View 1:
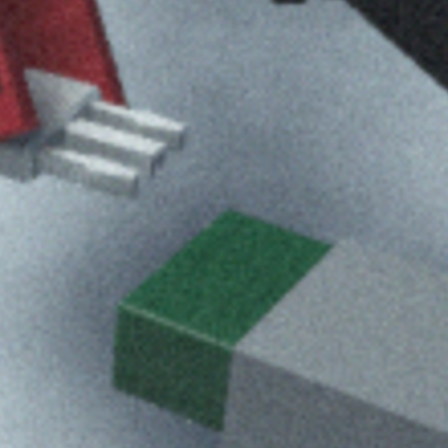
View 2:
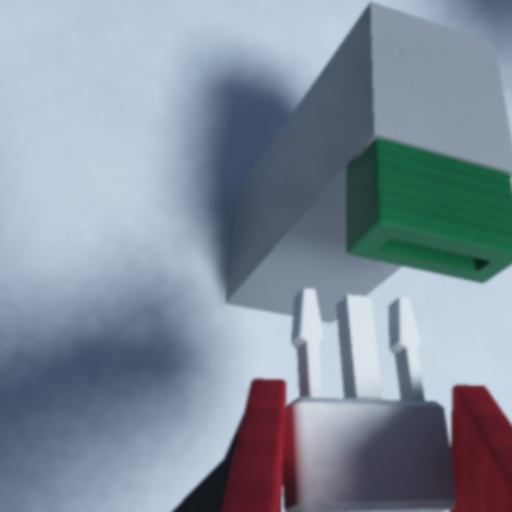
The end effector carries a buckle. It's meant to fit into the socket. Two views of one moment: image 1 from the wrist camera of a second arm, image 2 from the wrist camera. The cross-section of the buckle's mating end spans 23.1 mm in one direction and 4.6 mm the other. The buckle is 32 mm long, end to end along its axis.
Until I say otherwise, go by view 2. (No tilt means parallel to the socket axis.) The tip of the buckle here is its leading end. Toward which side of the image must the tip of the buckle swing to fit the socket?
Right
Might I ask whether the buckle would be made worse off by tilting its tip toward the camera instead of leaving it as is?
Yes
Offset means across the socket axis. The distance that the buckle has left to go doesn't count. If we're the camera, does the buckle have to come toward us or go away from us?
away from us
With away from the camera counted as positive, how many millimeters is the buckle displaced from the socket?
-18.0 mm
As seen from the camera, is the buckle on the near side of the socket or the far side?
near
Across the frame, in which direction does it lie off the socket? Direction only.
left
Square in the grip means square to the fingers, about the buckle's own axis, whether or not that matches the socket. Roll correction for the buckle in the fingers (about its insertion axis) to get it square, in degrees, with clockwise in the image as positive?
-22°
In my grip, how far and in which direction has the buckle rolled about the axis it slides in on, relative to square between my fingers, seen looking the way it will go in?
22° clockwise
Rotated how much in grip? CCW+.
-22°
